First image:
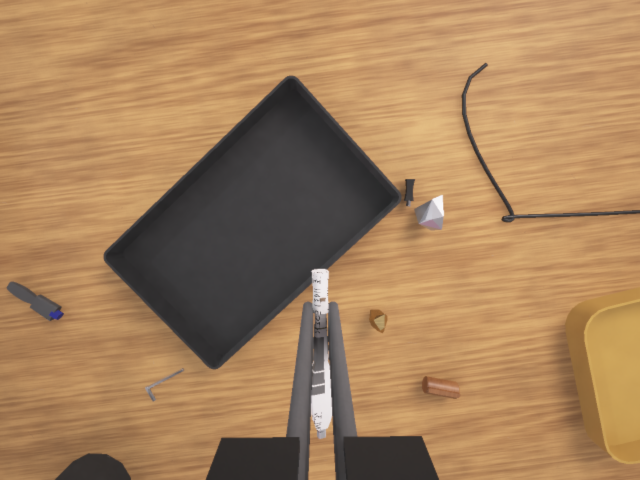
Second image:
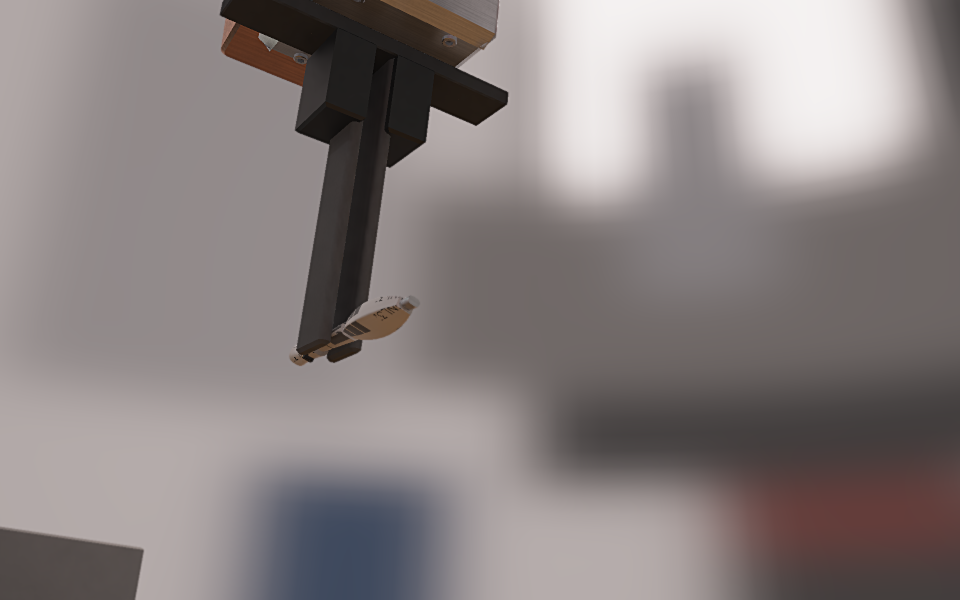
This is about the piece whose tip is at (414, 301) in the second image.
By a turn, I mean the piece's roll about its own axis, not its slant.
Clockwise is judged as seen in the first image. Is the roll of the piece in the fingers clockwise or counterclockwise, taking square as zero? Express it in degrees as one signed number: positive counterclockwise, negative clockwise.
17
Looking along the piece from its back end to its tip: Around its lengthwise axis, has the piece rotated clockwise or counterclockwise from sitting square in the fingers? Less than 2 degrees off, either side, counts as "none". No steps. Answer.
counterclockwise
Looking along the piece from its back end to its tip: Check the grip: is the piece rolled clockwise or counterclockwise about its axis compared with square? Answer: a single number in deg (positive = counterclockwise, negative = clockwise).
17
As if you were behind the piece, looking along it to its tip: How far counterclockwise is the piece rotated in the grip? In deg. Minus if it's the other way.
17
